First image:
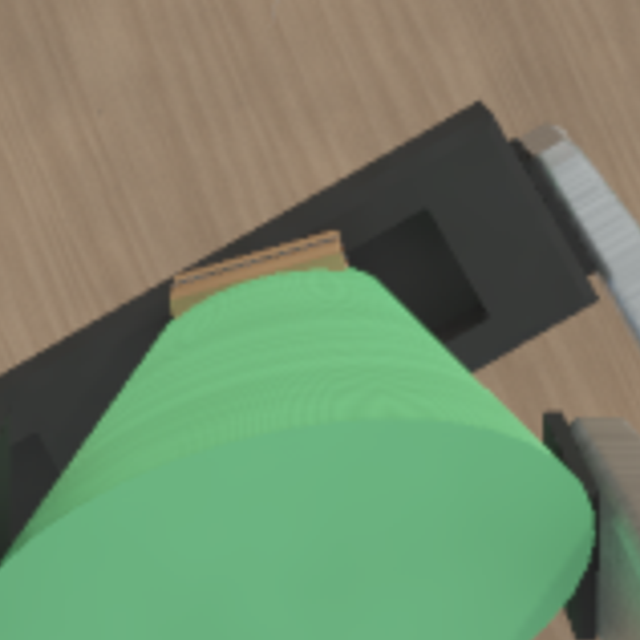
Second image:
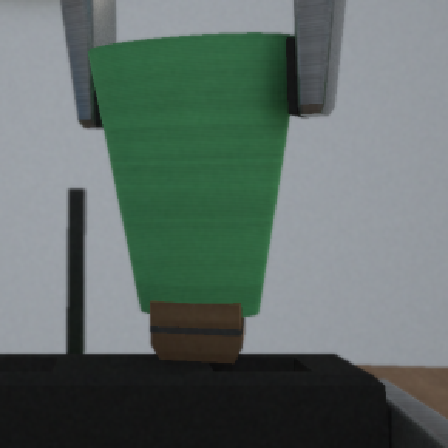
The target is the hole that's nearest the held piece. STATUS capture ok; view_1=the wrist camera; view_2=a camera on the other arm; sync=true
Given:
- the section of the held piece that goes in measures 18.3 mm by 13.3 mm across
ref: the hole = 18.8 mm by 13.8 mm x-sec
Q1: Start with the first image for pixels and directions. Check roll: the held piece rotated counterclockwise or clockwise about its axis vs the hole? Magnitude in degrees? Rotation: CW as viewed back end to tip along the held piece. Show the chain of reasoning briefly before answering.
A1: Across its tip, its midline runs from (206, 321) to (338, 283)
Matched to the hole, that would run from (212, 336) to (332, 268)
So it's rolled about 14° clockwise
Final answer: Clockwise, 14°

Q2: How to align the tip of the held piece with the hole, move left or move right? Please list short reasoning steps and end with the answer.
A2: Tip at (272, 302), hole at (384, 304)
Gap along the axis ≈ 0.9 mm
Pushed straight in, it lands at (272, 300)
Its miss has a component of 111.7 px left
Scale that way ≈ 9.1 px/mm
Offset = 111.7 / 9.1 = 12.3 mm
Final answer: Right

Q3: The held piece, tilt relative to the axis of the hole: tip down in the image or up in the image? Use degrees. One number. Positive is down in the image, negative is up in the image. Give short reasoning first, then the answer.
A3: Tip at (272, 302)
50 mm back along its center line: (272, 502)
If it were straight, that would be at (251, 435)
The difference has a component of 67.2 px down in the image
At about 13.03 px/mm, that's 67.2 / 13.03 = 5.2 mm
Its back end leans asin(5.2 / 50) = 6° that way, so its tip points up in the image
Final answer: -6

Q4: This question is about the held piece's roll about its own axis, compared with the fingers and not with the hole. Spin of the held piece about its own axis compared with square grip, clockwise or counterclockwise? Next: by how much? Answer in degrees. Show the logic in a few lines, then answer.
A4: Across its tip, its midline runs from (206, 321) to (338, 283)
Square in the fingers, that would run from (203, 301) to (341, 302)
So it's rolled about 16° counterclockwise
Final answer: Counterclockwise, 16°

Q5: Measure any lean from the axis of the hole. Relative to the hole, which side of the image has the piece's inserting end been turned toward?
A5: Left
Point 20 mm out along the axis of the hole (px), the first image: (391, 348)
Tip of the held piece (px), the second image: (199, 353)
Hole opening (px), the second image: (256, 364)
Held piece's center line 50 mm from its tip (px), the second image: (193, 116)
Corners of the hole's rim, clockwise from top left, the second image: (204, 357), (293, 357), (313, 371), (214, 371)
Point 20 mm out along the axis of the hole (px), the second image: (253, 262)
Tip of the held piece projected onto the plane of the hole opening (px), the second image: (199, 358)
